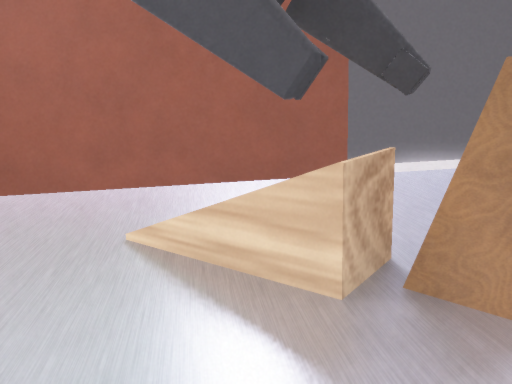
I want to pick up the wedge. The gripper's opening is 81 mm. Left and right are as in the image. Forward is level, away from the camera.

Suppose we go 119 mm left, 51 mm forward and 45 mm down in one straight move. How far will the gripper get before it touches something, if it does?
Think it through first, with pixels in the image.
Path of the gripper's tip: (377, 82) to (84, 196)
Height above the table: 70 mm to 25 mm
Nothing is in the way.
Answer: All the way
